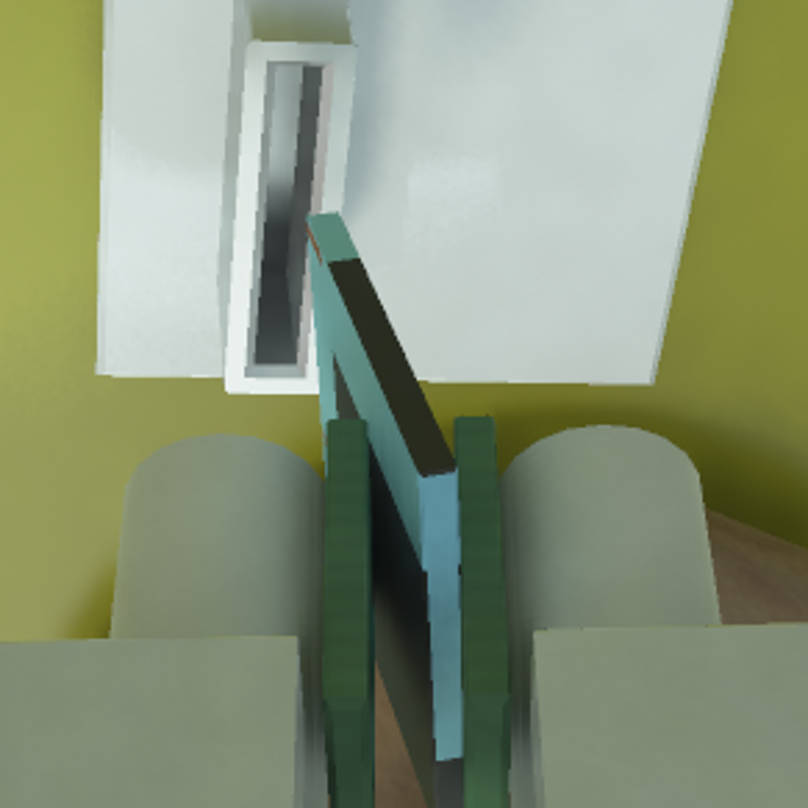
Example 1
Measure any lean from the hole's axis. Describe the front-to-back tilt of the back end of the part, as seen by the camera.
Leaning toward the camera
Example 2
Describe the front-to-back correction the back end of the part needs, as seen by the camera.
Leaning away from the camera
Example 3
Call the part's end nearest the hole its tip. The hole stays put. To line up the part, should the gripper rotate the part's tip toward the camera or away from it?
Rotate the tip 7° toward the camera.
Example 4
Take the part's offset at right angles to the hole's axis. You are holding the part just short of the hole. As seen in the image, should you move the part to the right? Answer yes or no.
No
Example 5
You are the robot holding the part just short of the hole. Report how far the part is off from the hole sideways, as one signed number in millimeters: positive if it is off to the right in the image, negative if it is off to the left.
+1.8 mm
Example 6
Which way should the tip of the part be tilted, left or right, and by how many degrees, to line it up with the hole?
Right, 7 degrees
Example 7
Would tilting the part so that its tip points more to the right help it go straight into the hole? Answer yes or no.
yes
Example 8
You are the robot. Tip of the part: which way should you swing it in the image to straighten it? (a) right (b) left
a
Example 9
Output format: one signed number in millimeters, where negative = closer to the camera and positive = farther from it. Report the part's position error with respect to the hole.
2.2
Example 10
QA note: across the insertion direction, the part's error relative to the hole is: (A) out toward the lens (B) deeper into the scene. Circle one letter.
B
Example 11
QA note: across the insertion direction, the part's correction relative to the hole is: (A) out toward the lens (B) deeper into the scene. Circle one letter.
A
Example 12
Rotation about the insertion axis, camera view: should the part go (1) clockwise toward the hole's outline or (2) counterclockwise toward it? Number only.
1
